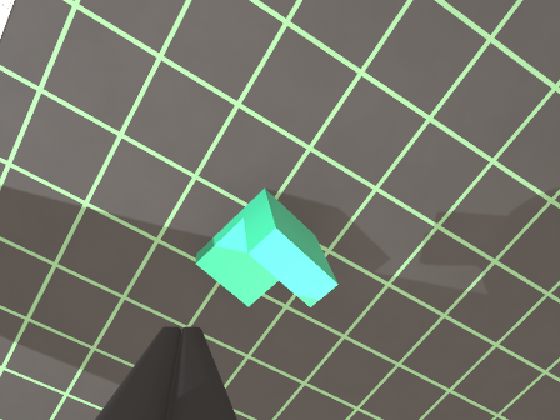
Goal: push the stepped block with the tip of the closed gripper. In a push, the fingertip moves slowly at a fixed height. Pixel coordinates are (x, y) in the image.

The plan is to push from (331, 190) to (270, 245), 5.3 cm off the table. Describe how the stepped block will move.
It slides, and turns counterclockwise by about 30° (seen from above).
